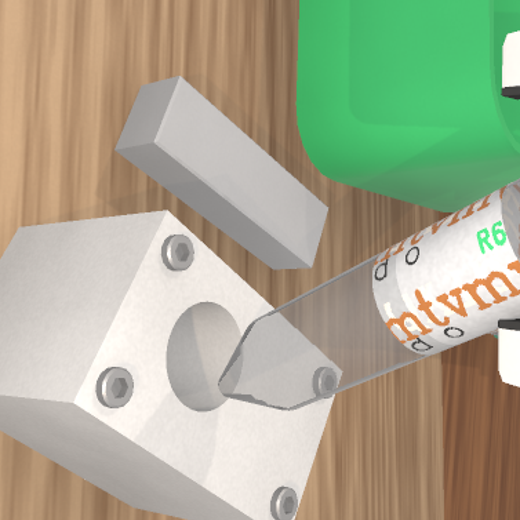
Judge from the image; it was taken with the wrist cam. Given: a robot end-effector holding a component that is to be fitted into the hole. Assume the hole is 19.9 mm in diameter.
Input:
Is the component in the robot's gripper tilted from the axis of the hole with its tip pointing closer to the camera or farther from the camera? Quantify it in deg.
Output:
9° farther
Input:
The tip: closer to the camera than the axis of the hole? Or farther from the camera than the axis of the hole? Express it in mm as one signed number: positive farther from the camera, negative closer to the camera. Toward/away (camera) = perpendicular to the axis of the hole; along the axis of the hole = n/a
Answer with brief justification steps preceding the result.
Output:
Tip at [227, 386], hole at [206, 356]
Gap along the axis ≈ 2.7 mm
Pushed straight in, it lands at [216, 385]
Its miss has a component of 12.5 px farther from the camera
Scale that way ≈ 3.83 px/mm
Offset = 12.5 / 3.83 = 3.3 mm
So: +3.3
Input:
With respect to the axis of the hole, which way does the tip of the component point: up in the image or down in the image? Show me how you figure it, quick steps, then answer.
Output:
Tip at [227, 386]
50 mm back along its center line: [431, 291]
If it were straight, that would be at [475, 404]
The difference has a component of 109.7 px up in the image
At about 6.95 px/mm, that's 109.7 / 6.95 = 15.8 mm
Its tail end leans asin(15.8 / 50) = 18° that way, so its tip points down in the image
So: down
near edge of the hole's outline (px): [166, 353]
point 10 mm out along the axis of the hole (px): [246, 357]
